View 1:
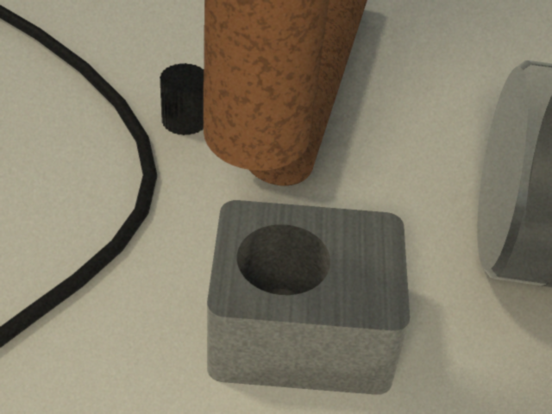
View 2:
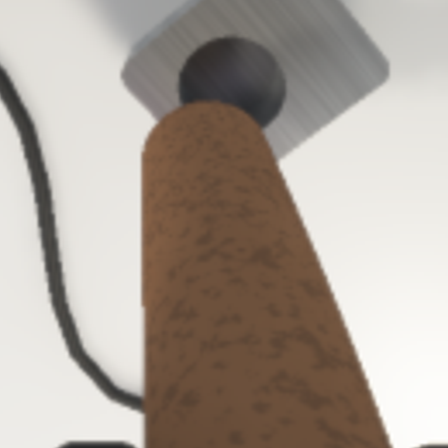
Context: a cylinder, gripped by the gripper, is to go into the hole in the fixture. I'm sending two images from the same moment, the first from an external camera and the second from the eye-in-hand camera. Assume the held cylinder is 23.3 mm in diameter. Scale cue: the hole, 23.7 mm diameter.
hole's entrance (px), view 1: (283,258)
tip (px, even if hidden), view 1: (256,137)
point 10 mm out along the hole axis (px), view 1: (286,231)
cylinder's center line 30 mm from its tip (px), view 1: (264,27)
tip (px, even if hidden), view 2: (205,159)
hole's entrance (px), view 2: (232,88)
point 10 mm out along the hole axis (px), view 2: (234,97)
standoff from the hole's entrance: 39.5 mm
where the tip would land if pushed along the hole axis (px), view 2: (203,112)
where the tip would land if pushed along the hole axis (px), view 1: (249,256)

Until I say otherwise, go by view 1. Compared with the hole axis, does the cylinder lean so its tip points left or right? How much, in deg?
left, 1°

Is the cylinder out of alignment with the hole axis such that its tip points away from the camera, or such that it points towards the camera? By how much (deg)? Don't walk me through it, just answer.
away, 4°

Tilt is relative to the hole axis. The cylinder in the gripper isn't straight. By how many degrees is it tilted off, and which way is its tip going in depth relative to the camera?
4°, tip away from the camera

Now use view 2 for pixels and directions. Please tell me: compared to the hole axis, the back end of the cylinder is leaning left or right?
right

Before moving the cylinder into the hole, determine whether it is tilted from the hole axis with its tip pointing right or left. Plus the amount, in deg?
left, 3°
